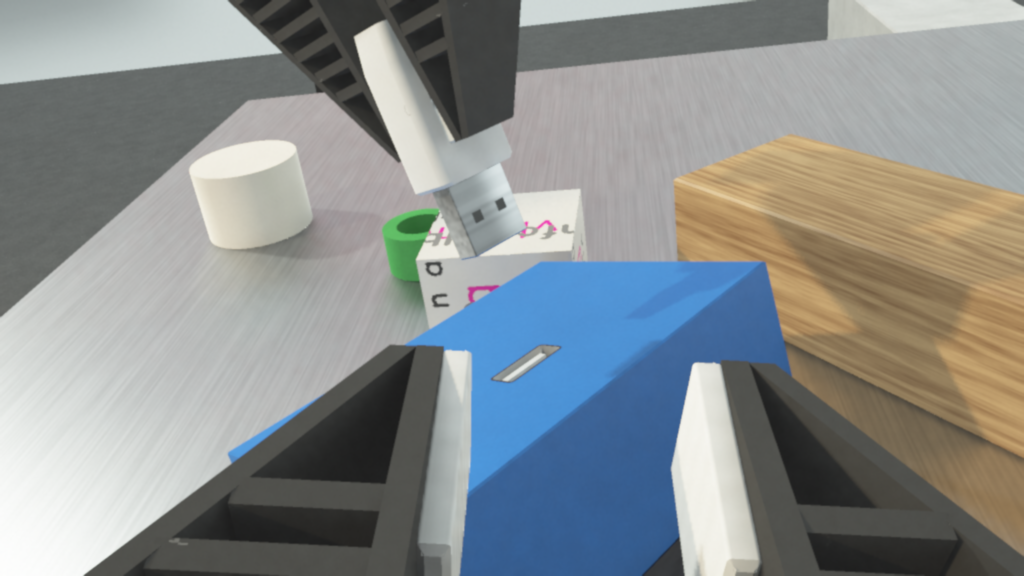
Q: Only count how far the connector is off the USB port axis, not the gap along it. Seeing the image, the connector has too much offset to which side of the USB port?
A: The right

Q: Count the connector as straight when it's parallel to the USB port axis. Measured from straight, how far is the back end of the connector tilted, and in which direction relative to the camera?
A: 6°, away from the camera

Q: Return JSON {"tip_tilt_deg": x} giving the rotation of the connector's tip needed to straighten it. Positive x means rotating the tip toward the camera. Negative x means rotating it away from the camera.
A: {"tip_tilt_deg": -6}

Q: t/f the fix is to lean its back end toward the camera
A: true

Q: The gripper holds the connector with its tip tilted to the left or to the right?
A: The tip is tilted to the right.

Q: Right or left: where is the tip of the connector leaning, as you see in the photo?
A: right
